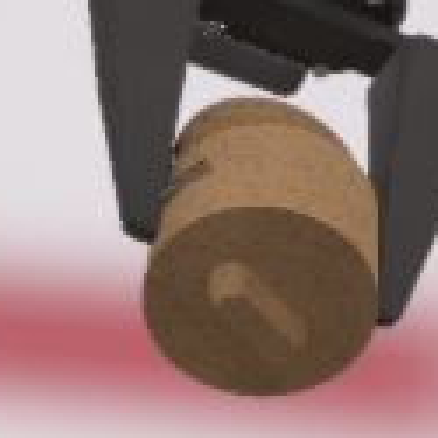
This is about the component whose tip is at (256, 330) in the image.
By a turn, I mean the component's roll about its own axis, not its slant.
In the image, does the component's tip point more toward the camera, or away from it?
toward
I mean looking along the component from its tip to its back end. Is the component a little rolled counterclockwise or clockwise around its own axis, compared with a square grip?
clockwise
